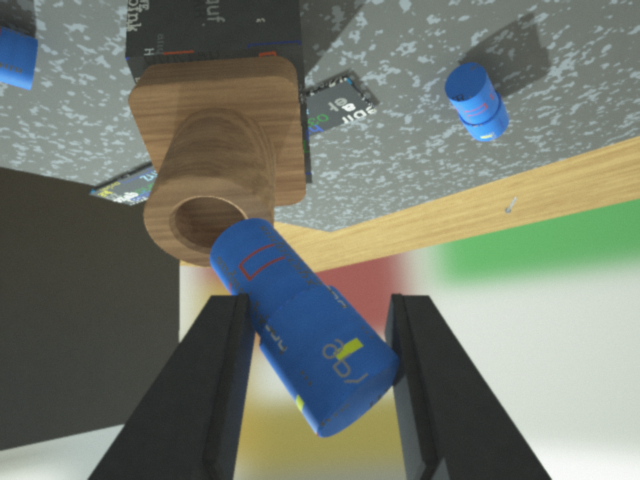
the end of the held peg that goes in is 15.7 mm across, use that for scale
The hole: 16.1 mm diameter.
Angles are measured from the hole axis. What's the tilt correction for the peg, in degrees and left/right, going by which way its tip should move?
32° right
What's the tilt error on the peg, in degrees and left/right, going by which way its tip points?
32° left
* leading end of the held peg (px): (243, 247)
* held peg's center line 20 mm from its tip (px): (293, 311)
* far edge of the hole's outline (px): (207, 251)
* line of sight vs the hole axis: 44 degrees
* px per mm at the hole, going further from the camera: 3.2
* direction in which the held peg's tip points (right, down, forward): [-0.59, -0.60, 0.54]
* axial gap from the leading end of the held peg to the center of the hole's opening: 6.8 mm
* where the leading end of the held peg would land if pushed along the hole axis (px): (245, 226)
